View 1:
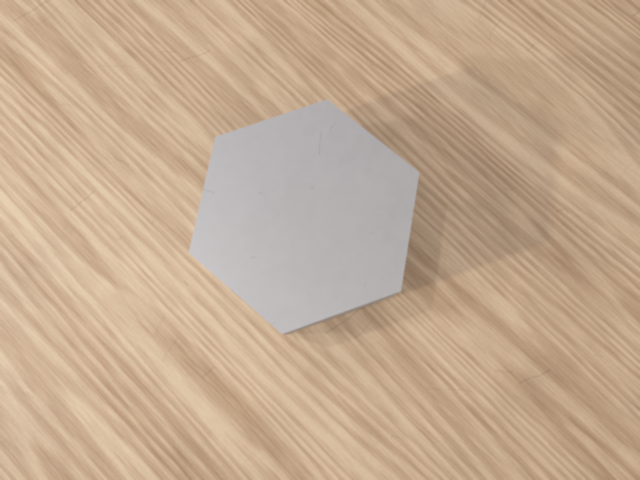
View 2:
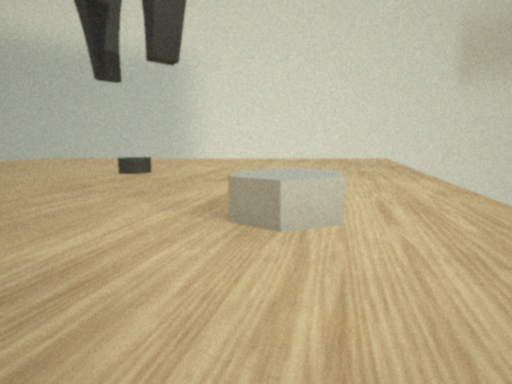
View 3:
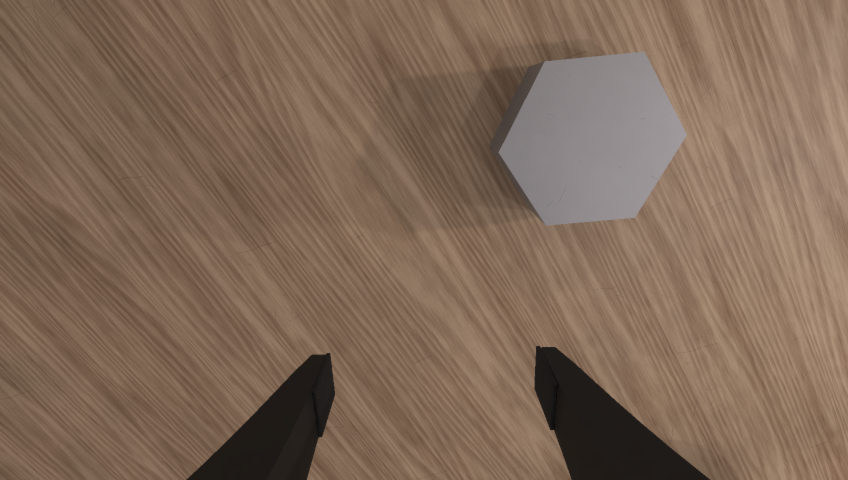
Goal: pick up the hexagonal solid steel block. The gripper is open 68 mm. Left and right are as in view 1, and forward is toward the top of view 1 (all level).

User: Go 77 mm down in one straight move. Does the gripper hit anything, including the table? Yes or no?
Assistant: No
